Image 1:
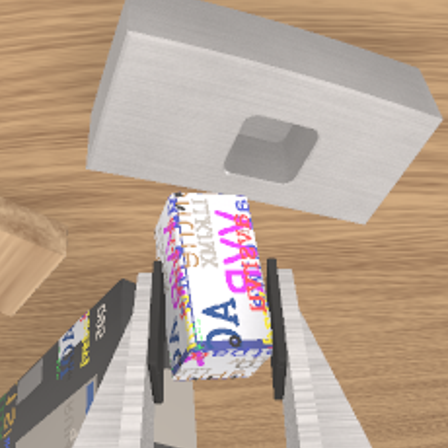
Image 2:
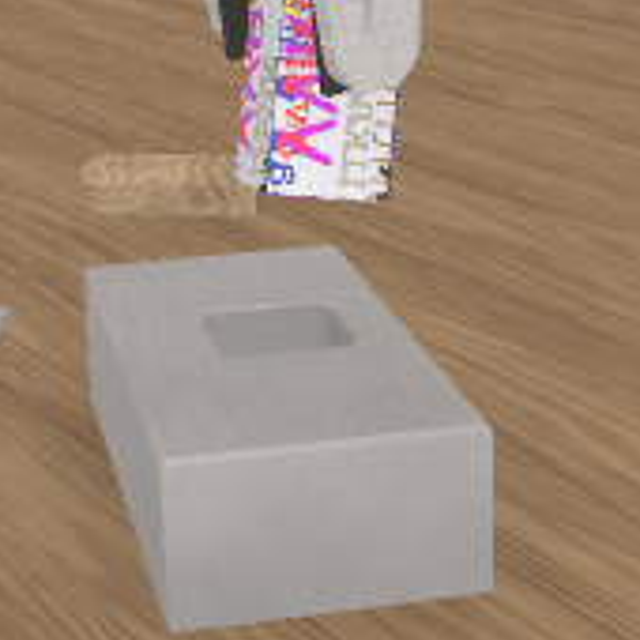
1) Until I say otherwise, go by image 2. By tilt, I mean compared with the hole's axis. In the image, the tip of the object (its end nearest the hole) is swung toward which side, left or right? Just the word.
left

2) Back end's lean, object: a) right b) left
a

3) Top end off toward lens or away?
away

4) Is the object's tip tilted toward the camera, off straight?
Yes.

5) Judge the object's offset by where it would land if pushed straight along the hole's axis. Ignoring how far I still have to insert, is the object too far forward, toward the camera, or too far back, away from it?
It's too far forward.

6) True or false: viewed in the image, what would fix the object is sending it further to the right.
False

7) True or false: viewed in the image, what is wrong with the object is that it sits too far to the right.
True
